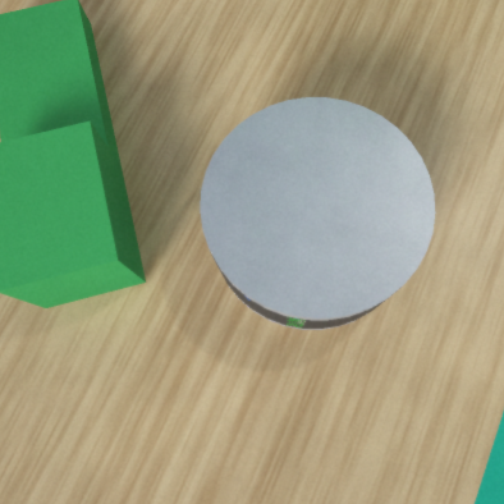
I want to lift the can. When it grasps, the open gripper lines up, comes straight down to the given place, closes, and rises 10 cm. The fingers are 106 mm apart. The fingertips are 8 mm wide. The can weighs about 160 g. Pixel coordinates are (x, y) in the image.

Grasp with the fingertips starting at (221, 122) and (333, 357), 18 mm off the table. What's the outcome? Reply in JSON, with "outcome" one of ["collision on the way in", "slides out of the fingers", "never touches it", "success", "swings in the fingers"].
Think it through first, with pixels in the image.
Way in: clear.
The fingers overlap it by 17 mm from their tips.
Width at the pads: 79 mm
Once gripped, the pads press on it about 15° from head-on.
Weight: about 160 g
Center of mass: (314, 218), 17 mm horizontally from the middle of where it's gripped
The pads can hold that.
Answer: {"outcome": "success"}
